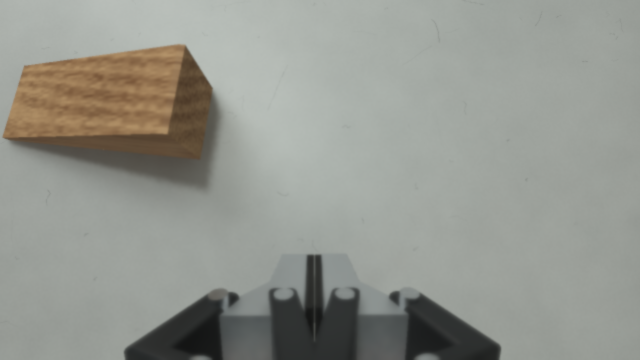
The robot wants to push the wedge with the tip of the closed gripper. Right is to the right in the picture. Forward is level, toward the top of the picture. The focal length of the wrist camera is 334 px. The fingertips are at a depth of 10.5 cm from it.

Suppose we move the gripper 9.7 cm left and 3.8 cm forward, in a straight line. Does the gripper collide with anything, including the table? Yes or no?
No
